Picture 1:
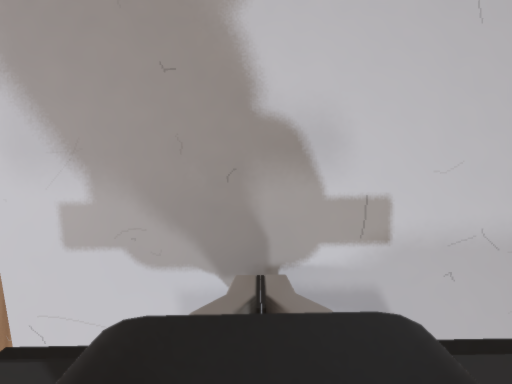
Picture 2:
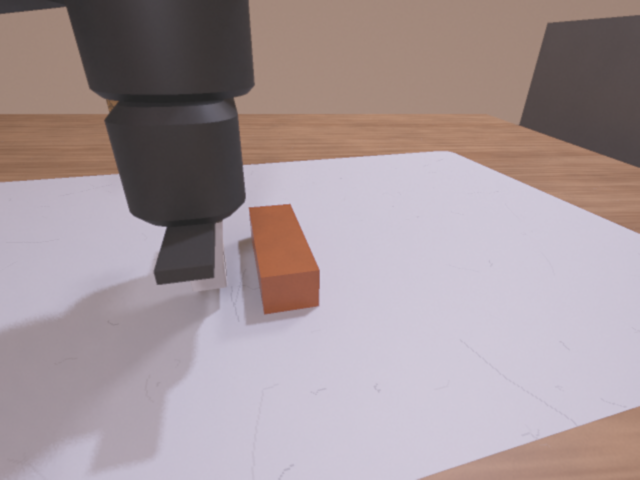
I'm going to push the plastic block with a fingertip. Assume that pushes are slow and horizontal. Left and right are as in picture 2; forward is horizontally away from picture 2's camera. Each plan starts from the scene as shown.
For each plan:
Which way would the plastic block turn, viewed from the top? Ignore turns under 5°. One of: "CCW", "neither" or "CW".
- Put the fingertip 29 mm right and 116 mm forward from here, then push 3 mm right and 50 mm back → neither
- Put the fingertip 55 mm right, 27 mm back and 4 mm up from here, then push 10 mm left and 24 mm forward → neither
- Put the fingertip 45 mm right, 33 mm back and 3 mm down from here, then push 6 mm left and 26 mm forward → neither
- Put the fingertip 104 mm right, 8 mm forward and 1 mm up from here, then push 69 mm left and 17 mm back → CW
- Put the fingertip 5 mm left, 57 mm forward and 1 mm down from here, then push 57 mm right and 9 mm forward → CW
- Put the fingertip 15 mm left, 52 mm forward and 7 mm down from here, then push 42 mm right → CW
